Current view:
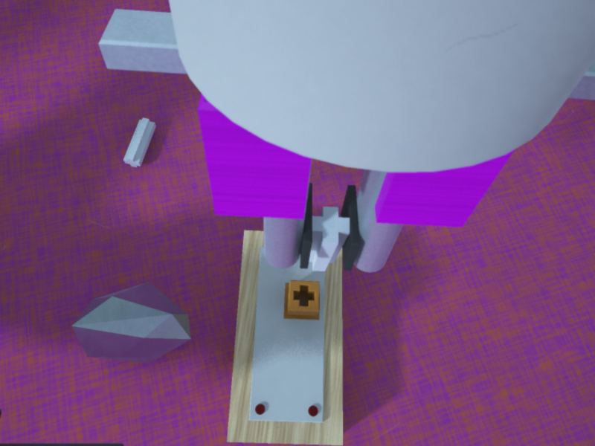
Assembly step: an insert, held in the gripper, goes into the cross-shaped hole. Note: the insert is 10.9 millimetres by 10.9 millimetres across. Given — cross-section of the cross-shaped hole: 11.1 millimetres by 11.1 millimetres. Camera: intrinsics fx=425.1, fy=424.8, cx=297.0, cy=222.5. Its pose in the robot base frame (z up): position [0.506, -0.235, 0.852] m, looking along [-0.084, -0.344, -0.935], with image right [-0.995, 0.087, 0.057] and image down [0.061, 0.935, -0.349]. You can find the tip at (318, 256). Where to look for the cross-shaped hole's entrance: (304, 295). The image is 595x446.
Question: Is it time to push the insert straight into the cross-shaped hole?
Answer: Yes. It's lined up and straight, so slide it straight in.
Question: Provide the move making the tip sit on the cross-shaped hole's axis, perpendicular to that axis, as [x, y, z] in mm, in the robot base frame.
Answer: [-0.1, 0.0, 0.0]
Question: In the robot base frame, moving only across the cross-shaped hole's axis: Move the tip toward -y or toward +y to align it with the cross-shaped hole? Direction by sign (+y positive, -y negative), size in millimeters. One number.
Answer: 0.0
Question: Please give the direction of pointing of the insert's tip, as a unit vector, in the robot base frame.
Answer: [0.00, 0.00, -1.00]
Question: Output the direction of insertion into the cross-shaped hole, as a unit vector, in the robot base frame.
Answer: [0.00, 0.00, -1.00]
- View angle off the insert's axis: 17 degrees
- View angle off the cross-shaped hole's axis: 12 degrees
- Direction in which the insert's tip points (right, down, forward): [-0.05, 0.35, 0.94]
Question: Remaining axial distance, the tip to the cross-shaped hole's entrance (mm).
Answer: Can't tell exactly from nearly end-on: roughly 70 to 94 mm. A look from the side would help.
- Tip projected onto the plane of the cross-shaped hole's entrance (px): (304, 295)
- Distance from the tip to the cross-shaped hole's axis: 0.1 mm
